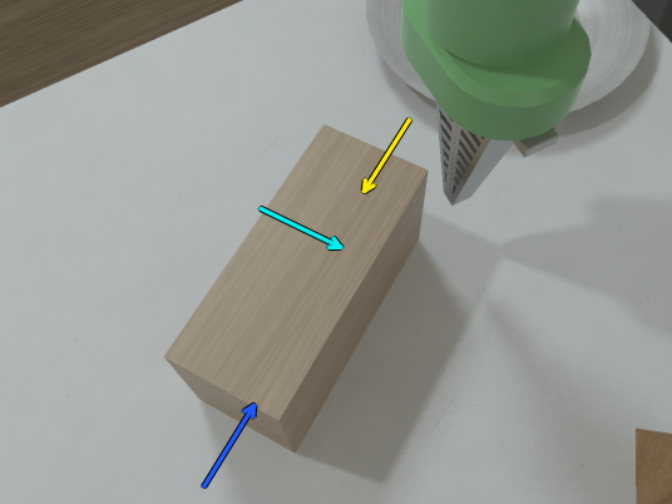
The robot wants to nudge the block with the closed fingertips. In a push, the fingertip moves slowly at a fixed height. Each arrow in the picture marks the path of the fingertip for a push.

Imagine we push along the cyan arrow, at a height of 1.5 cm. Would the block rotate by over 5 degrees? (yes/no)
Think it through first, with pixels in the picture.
The push goes from (260, 208) to (340, 247).
In the picture, it goes mostly right.
The center of mass is at (309, 289). Projected to the push's height, it's at (312, 306).
The push's line passes above the center of mass.
Pushing right, above the center of mass, turns it clockwise.
Answer: yes
